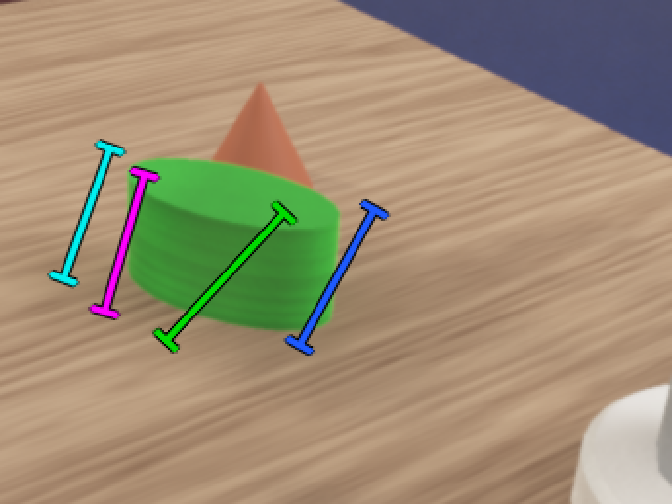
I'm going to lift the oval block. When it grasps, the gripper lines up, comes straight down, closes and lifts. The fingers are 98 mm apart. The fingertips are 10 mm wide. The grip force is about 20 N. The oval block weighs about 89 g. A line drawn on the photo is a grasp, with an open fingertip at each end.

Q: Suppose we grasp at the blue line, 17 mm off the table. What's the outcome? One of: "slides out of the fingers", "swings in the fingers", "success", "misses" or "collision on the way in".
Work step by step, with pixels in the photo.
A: Open fingertips: (299, 345) and (374, 209)
Way in: clear.
The fingers overlap it by 23 mm from their tips.
They meet a corner or a slope.
That's too steep for friction to hold.
Answer: slides out of the fingers
